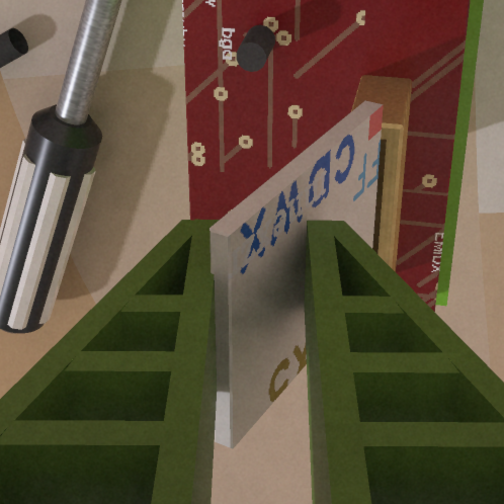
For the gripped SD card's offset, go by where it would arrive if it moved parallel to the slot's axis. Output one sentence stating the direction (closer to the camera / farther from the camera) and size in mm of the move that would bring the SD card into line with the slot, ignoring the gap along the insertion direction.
Move it 5.2 mm farther from the camera.

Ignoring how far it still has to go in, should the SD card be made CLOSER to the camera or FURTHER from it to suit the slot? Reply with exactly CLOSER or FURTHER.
FURTHER

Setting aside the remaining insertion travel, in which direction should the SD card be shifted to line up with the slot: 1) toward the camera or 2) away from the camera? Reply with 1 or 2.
2

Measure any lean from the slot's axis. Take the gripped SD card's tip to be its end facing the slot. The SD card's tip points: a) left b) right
b

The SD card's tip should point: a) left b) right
a

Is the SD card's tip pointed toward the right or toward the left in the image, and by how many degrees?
Toward the right, 19°
